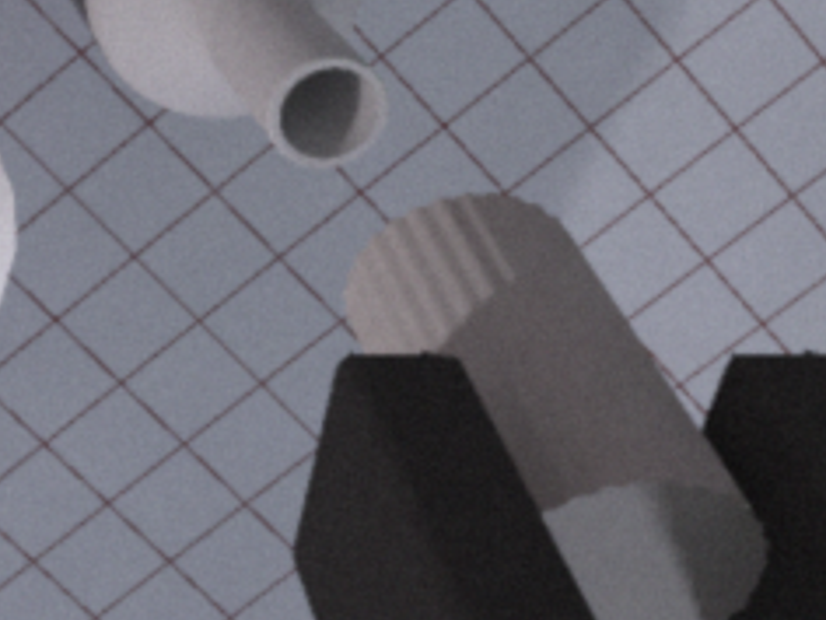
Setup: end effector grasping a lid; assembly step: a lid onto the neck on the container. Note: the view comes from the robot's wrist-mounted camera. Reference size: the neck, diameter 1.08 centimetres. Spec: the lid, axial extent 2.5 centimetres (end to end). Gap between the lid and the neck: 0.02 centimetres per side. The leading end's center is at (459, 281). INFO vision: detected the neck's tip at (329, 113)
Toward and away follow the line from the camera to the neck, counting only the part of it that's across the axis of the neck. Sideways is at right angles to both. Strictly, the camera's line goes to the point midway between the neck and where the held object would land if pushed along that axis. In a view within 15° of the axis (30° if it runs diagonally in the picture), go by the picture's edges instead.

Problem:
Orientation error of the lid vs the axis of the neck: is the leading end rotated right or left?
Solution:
right
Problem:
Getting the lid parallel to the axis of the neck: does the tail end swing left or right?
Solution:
right
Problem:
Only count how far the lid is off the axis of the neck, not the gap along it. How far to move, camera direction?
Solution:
1 mm toward the camera.
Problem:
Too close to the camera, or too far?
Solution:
Too far.
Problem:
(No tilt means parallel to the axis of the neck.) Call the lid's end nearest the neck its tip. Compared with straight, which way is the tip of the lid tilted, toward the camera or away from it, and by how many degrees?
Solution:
Toward the camera, 8°
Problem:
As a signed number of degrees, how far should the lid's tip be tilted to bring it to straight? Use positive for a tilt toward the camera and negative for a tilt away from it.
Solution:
-8°
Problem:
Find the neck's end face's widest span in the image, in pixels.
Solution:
125 px
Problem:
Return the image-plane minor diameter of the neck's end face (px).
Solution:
108 px
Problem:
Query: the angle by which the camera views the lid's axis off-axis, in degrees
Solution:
48 degrees
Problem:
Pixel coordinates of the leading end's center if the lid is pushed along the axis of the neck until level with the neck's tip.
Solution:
(328, 125)
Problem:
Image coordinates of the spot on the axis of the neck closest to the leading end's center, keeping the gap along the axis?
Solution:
(460, 267)
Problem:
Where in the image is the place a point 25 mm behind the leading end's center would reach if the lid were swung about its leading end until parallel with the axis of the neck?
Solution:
(653, 512)
